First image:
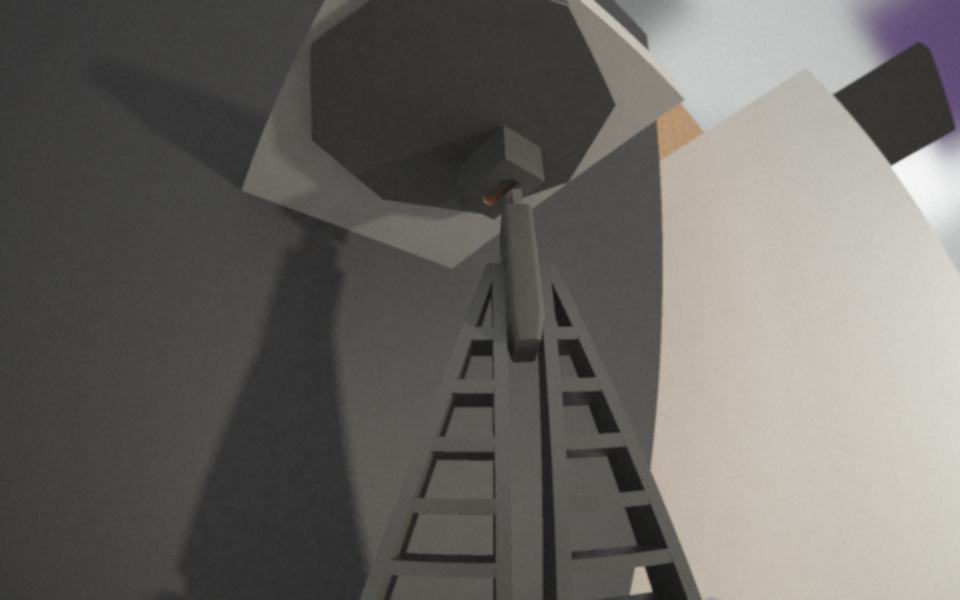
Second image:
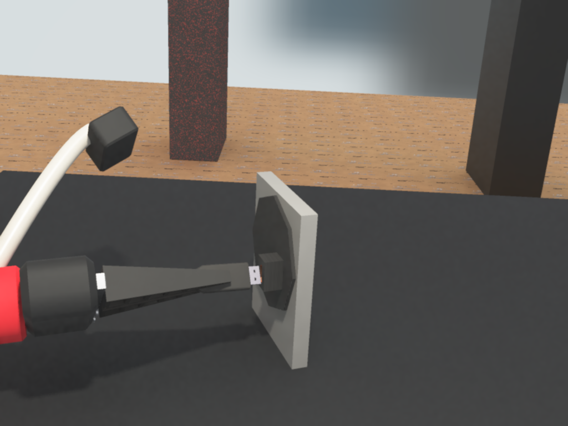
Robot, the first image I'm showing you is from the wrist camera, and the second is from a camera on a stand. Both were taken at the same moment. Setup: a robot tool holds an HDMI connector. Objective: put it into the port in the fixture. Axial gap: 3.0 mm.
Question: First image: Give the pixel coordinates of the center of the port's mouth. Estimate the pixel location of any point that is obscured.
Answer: [499, 191]
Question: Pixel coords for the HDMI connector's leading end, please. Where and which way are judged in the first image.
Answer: [512, 203]
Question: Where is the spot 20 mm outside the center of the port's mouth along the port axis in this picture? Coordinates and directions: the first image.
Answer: [500, 242]
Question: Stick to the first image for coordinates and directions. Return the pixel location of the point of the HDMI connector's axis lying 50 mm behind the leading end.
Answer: [525, 348]
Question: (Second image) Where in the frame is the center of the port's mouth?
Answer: [260, 273]
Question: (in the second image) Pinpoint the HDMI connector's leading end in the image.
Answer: [259, 275]
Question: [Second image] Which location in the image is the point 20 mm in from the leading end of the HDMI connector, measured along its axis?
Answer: [234, 277]
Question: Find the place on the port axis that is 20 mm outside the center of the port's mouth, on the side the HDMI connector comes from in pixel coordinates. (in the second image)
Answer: [236, 275]
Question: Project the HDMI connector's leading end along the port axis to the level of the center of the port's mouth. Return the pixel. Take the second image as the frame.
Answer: [262, 274]
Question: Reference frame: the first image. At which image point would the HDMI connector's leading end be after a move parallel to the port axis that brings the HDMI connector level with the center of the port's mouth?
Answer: [512, 196]
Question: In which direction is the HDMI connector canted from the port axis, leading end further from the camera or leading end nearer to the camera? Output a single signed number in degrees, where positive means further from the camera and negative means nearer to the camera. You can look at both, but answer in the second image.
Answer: +1
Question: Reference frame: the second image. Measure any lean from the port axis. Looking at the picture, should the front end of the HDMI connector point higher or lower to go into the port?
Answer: higher
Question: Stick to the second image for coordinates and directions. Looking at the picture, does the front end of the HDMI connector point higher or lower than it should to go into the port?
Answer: lower
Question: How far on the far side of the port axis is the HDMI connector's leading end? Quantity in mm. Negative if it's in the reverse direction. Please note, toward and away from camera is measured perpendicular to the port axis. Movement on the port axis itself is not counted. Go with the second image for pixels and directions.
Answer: -4.6
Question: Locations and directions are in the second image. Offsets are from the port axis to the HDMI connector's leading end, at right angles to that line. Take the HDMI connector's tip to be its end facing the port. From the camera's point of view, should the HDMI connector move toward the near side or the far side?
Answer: Toward the far side.
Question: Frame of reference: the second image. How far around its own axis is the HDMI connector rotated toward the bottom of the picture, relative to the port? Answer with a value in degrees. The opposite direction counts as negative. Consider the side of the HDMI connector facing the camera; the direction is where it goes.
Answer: -37
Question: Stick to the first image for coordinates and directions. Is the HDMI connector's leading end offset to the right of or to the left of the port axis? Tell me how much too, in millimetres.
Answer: right, 4.1 mm
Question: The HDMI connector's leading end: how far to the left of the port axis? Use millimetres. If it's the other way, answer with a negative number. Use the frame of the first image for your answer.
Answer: -4.1
